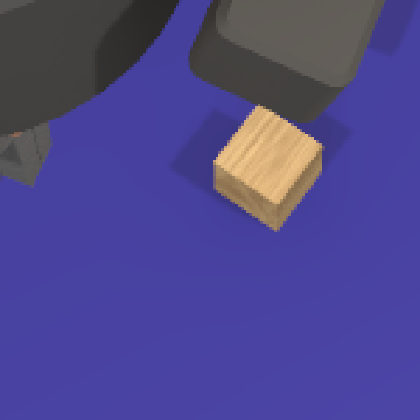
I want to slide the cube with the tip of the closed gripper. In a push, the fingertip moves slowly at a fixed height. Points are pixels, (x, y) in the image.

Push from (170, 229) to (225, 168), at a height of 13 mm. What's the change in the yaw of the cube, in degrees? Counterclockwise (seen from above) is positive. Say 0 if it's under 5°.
-25
